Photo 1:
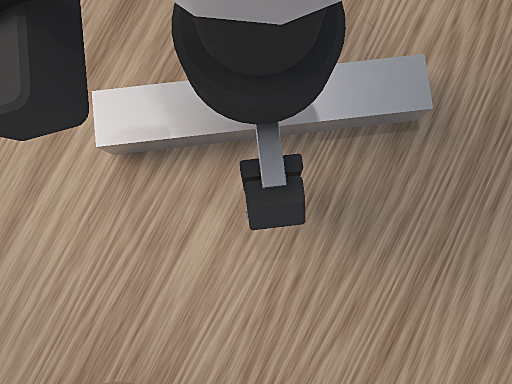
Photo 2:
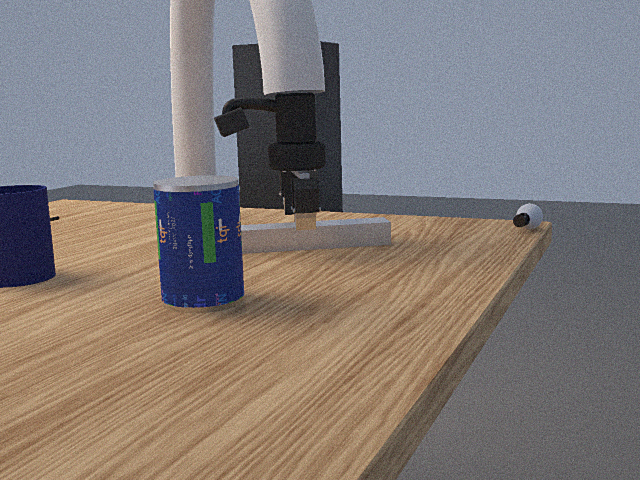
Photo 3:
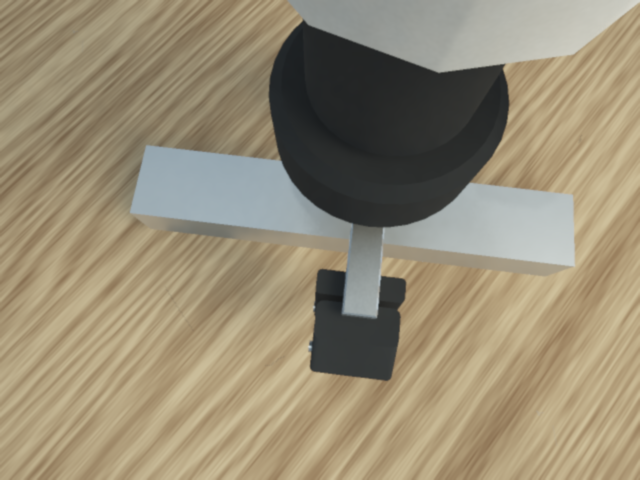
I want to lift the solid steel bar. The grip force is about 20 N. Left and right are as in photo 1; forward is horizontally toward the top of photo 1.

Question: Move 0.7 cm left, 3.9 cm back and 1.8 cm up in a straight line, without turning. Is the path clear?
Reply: Yes.
